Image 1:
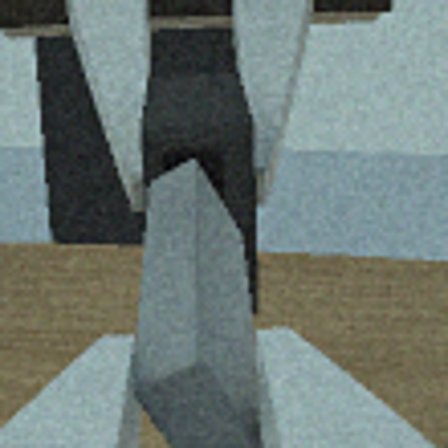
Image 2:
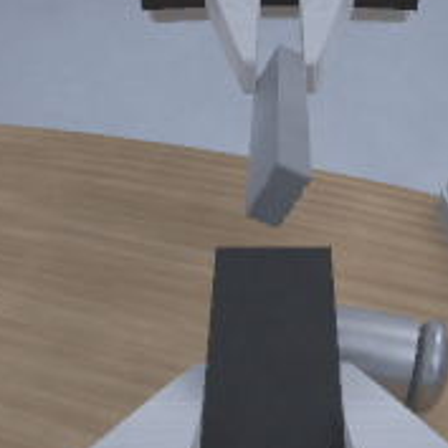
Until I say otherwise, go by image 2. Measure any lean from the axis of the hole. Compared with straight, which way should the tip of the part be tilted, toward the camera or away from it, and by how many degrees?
Away from the camera, 3°
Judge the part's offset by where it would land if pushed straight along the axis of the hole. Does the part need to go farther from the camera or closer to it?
Farther from the camera, by 7 mm.
